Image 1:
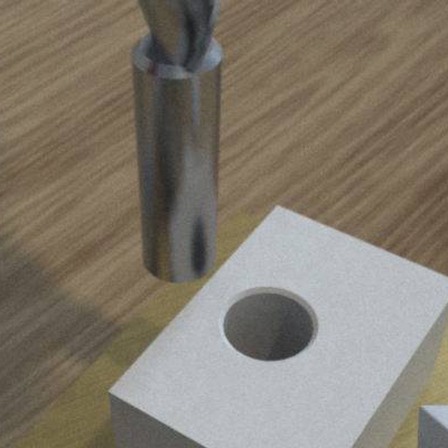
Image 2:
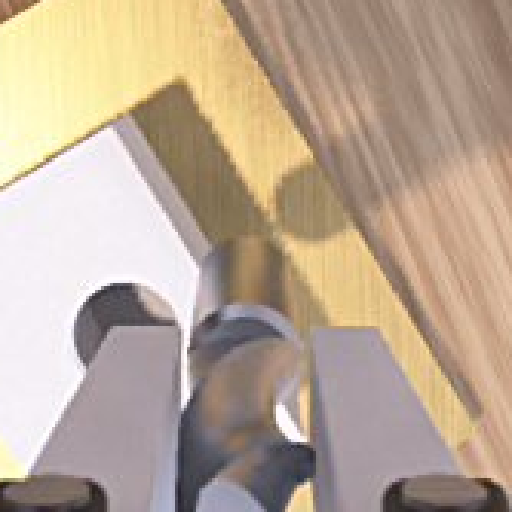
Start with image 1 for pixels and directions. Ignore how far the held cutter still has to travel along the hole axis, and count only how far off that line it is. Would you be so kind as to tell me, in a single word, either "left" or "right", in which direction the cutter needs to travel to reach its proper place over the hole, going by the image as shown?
right

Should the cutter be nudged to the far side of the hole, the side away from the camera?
No

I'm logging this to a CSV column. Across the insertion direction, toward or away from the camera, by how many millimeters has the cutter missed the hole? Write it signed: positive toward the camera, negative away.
-10.4
